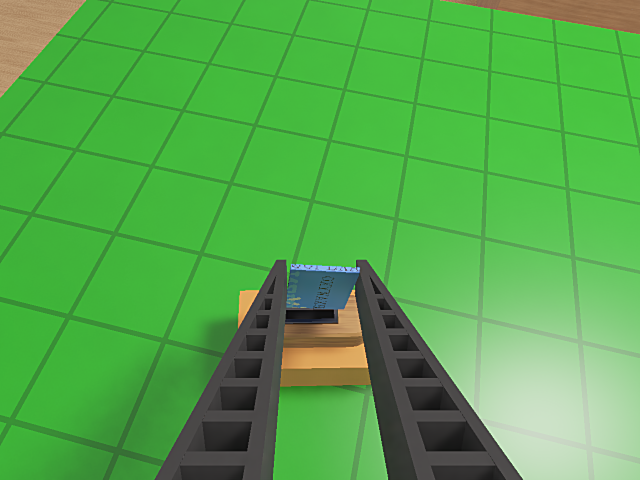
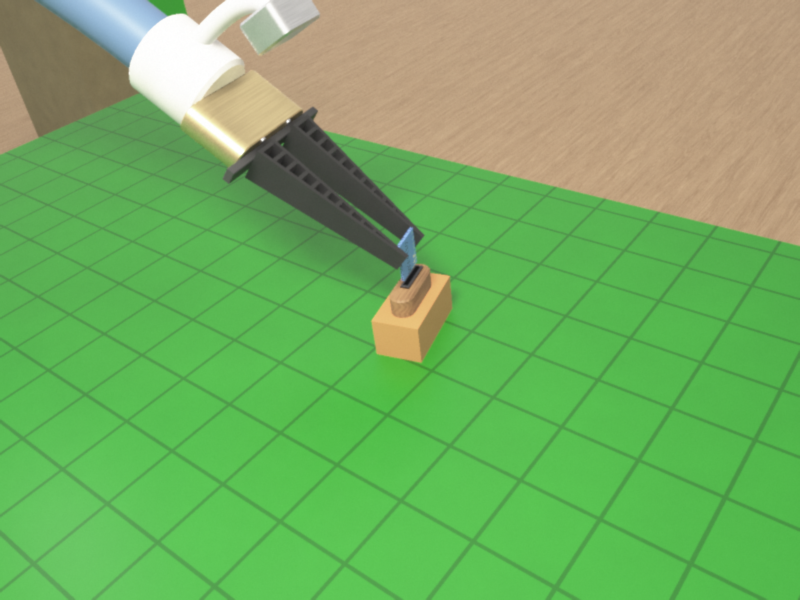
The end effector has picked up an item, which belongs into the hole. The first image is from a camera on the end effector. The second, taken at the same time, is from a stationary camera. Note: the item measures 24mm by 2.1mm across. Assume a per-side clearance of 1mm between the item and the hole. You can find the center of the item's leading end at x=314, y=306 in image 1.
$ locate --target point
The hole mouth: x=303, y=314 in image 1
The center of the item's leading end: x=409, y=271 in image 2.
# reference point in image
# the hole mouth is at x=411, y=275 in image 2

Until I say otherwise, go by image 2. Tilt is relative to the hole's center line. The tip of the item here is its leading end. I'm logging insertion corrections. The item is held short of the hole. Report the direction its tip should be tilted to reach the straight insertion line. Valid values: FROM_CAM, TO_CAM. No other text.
TO_CAM
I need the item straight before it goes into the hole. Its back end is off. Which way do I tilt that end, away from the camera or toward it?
Away from the camera.
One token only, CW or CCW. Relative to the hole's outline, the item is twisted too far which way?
CW
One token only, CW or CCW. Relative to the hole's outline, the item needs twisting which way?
CCW
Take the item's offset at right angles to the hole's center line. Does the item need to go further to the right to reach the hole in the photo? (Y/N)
Y
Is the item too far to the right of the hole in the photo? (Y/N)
N
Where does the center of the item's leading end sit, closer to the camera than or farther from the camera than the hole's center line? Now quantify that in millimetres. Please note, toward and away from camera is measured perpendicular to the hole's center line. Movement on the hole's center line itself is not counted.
Closer, 4 mm
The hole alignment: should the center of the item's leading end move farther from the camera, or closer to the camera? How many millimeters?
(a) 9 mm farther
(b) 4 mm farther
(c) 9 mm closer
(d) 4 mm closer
b
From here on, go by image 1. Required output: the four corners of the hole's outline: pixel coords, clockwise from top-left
x=272, y=310, x=333, y=309, x=334, y=318, x=272, y=319
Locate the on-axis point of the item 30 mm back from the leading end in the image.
x=324, y=271
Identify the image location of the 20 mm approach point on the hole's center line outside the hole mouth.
x=304, y=294
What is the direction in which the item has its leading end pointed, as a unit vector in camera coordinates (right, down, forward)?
[-0.11, 0.53, 0.84]
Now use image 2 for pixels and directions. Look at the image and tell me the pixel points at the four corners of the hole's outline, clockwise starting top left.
x=415, y=265, x=420, y=266, x=407, y=285, x=402, y=284
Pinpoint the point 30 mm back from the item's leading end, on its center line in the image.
x=405, y=239
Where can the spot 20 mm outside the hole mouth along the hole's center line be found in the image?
x=409, y=253
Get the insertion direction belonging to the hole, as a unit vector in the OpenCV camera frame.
[0.11, 0.80, 0.59]
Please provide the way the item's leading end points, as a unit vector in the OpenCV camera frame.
[0.11, 0.75, 0.65]
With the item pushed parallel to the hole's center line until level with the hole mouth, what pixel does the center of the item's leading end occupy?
x=410, y=278
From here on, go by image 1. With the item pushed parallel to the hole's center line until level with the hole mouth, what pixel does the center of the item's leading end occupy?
x=313, y=312
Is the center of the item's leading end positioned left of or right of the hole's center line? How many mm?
Right, 4 mm
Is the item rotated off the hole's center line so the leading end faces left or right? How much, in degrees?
Left, 3.8 deg
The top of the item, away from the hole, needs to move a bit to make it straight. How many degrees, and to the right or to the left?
3.8° to the left
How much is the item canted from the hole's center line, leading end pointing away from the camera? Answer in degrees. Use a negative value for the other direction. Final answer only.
-1.7
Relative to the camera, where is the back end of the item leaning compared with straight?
Away from the camera
